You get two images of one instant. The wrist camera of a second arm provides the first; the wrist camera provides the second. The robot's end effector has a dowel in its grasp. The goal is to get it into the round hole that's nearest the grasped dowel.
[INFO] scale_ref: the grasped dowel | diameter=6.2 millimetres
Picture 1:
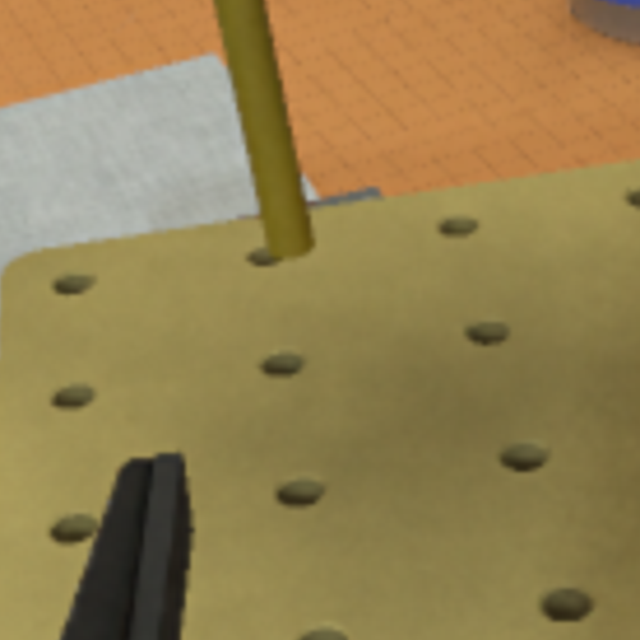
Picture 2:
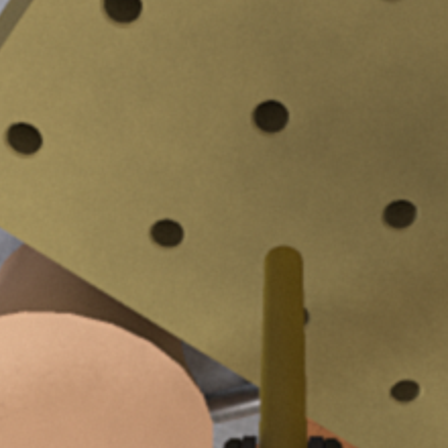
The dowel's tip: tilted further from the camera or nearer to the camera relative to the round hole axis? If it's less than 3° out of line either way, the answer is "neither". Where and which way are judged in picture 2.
Further
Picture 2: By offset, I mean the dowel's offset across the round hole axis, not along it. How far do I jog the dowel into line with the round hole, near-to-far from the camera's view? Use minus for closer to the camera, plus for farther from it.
-4 mm
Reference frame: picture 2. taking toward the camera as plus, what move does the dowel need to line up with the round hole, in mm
+4 mm
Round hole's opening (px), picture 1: (300, 490)
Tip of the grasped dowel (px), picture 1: (291, 247)
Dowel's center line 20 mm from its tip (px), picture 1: (261, 106)
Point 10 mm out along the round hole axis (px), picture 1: (291, 433)
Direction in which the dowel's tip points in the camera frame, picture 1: [0.14, 0.82, 0.56]
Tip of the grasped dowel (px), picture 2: (283, 262)
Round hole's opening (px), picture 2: (271, 118)
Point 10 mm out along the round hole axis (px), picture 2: (270, 145)
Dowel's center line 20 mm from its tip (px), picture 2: (283, 334)
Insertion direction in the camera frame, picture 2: [0.00, -0.68, 0.73]
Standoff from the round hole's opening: 40 mm
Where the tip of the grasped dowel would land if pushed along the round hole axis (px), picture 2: (283, 136)
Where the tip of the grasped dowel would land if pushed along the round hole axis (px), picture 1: (329, 491)
